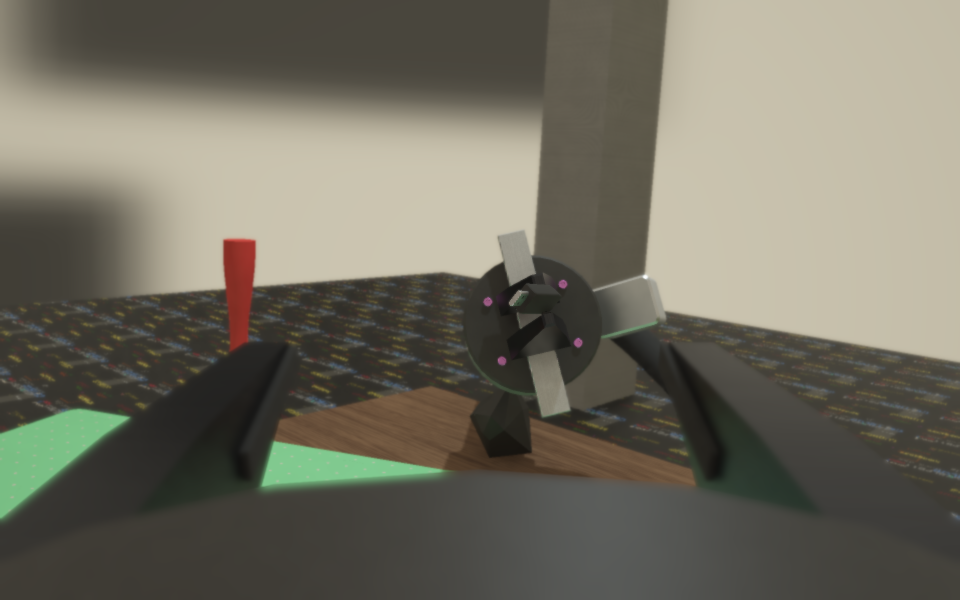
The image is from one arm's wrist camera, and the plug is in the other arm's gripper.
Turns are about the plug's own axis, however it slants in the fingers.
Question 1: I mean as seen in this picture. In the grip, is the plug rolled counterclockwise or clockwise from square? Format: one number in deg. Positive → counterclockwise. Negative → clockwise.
31.5

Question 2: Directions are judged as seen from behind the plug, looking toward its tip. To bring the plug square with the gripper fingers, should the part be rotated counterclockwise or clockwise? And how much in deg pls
Counterclockwise, 31.5°

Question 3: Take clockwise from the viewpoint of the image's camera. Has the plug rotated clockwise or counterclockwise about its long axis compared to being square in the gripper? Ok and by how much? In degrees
Counterclockwise, 31.5°

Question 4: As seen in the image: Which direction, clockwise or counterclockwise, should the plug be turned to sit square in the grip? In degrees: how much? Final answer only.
Clockwise, 31.5°
